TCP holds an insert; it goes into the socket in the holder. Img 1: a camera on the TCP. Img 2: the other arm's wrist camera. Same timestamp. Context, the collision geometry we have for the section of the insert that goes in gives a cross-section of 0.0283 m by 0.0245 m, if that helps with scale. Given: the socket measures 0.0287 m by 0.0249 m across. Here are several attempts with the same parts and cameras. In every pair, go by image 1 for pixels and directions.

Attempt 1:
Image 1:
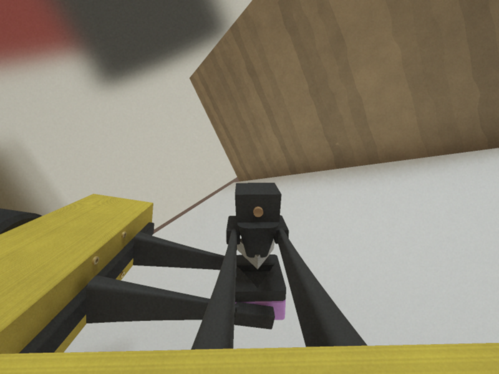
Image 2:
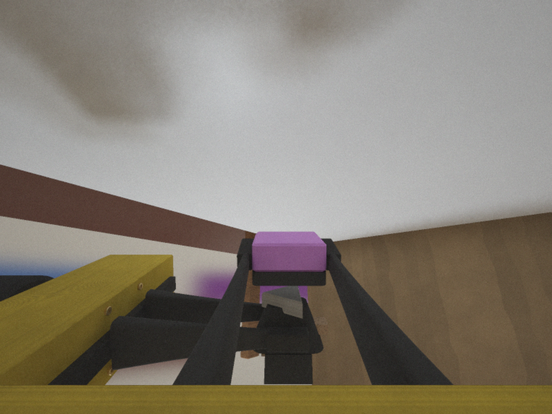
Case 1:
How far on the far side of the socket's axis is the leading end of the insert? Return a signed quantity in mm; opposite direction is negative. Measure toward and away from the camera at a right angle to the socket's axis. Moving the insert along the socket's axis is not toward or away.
0.0
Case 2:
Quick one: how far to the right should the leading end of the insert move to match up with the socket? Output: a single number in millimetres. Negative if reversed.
0.0

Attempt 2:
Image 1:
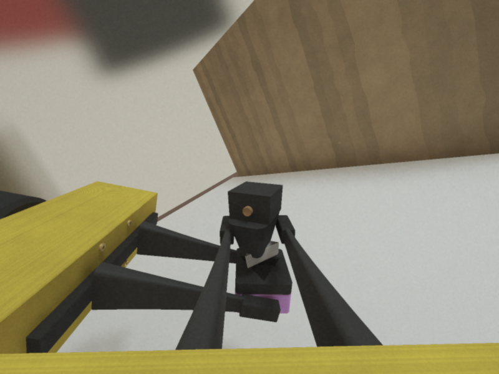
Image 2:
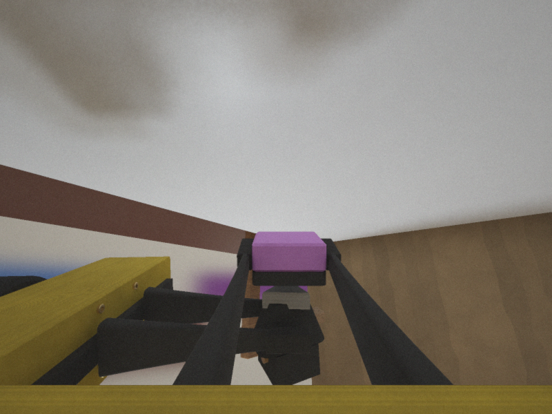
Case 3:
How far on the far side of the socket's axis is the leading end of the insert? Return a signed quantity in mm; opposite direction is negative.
-1.3
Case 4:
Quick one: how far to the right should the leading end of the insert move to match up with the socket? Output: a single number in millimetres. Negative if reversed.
4.1
